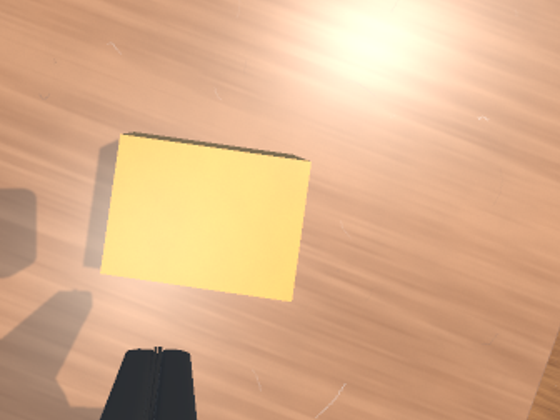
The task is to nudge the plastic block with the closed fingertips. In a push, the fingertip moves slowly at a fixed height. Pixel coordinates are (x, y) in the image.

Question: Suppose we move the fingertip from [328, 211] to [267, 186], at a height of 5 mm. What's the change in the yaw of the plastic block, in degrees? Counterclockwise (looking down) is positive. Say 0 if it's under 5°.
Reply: 6

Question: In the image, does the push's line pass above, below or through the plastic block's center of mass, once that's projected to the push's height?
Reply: Above it

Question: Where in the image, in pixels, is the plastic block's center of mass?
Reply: [205, 208]
